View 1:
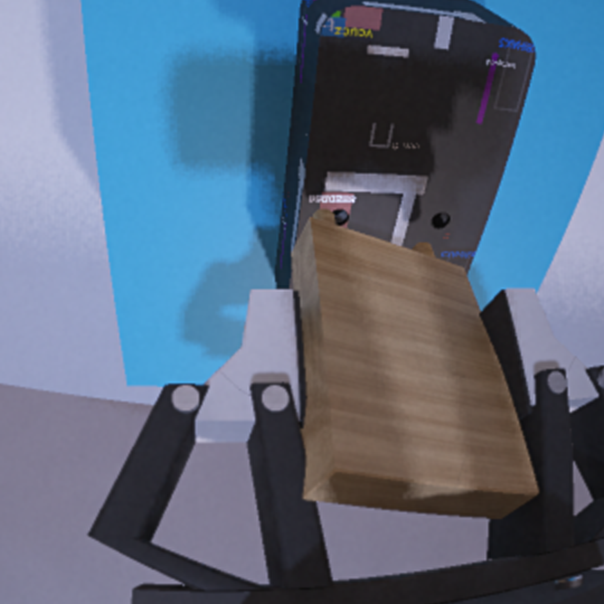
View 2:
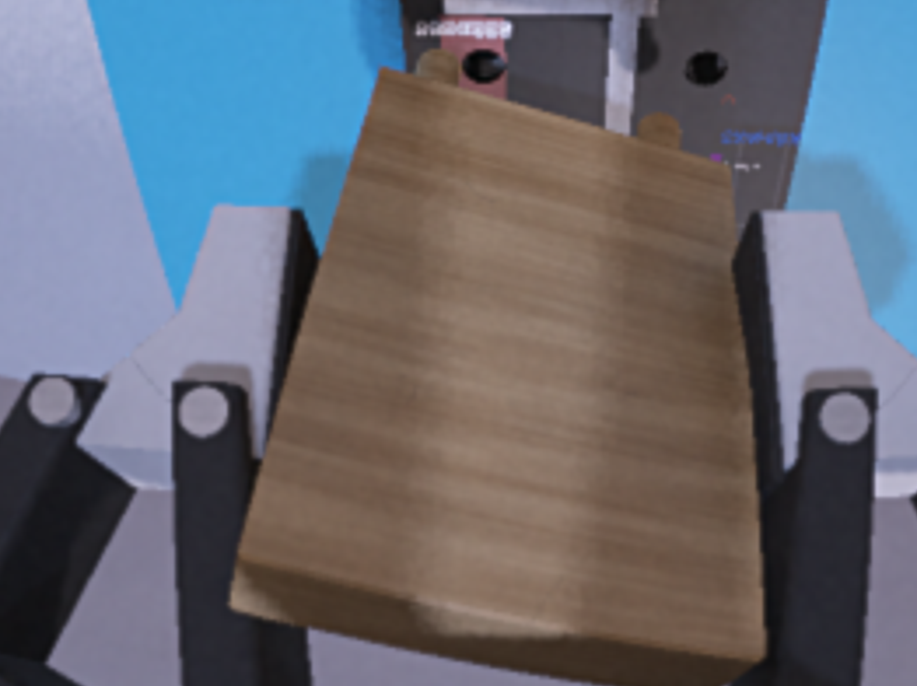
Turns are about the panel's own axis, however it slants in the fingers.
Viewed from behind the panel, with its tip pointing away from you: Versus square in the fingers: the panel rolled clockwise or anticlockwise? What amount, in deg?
clockwise, 16 degrees

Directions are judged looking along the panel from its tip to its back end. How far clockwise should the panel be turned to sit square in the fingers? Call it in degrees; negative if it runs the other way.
16

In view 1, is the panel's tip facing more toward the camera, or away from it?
away

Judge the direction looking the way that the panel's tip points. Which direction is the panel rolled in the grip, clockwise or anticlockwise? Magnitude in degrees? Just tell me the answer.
clockwise, 16 degrees
